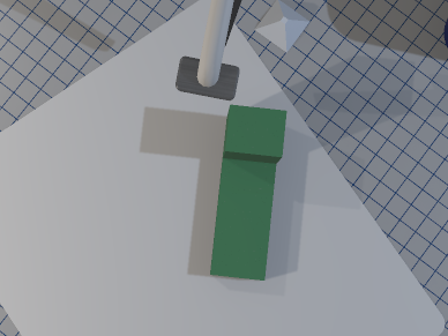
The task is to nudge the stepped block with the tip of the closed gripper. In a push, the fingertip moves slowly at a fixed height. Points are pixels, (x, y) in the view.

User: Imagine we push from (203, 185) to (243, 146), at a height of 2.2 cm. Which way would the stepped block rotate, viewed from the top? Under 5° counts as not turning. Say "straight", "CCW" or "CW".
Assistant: CW
